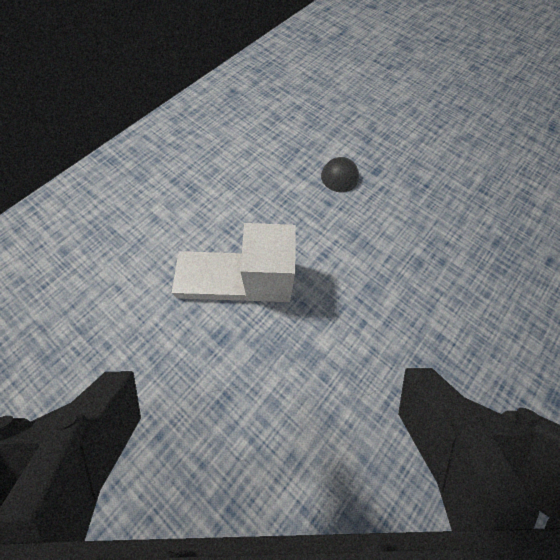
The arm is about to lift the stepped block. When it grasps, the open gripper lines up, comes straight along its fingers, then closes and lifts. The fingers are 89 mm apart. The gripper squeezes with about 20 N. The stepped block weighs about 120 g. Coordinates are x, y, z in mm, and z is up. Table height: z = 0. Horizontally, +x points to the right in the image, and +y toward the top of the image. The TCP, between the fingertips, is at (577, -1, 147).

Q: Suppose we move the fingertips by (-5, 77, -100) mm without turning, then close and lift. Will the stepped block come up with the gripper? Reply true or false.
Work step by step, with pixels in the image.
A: Open fingertips: (205, 286) and (325, 285)
Their height above the table: 47 mm
Way in: clear.
The fingers overlap it by 7 mm from their tips.
Width at the pads: 37 mm
Once gripped, the pads press on it head-on.
Weight: about 120 g
Center of mass: (252, 269)
The pads can hold that.
Answer: true
